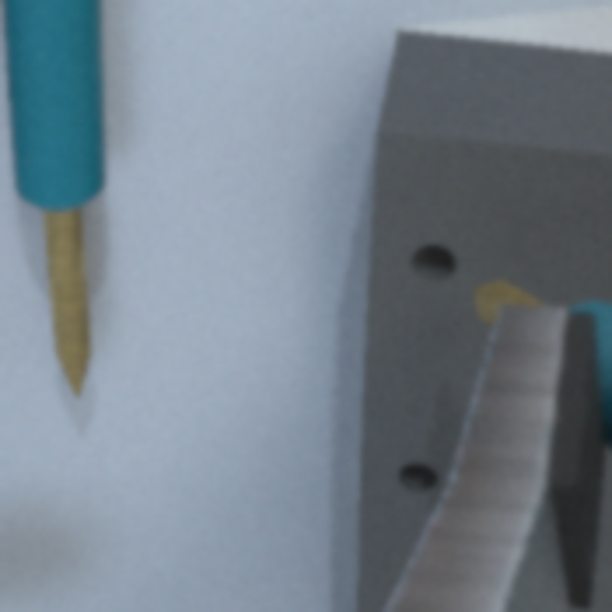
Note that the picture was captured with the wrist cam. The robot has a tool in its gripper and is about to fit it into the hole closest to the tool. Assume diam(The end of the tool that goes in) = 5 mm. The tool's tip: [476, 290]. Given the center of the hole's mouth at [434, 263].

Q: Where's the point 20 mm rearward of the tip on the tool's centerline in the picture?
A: [538, 328]

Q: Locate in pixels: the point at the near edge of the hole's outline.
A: [435, 244]

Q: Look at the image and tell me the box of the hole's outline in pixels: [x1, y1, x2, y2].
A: [411, 244, 456, 281]

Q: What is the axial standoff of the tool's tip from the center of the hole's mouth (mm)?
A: 10.5

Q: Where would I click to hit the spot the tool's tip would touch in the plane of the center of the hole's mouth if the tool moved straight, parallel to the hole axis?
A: [481, 235]

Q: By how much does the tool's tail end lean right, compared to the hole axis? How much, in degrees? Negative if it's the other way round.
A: 19

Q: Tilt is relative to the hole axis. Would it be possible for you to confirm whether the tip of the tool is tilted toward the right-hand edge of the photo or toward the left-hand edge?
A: It is tilted toward the left-hand edge.

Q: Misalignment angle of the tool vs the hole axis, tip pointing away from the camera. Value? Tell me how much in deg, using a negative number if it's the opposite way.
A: 28

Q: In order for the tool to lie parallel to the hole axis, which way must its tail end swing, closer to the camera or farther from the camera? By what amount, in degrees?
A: 28° farther

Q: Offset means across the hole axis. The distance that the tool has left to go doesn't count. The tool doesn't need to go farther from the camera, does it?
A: Yes, it does.

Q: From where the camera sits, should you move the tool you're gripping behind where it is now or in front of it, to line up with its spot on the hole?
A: Behind
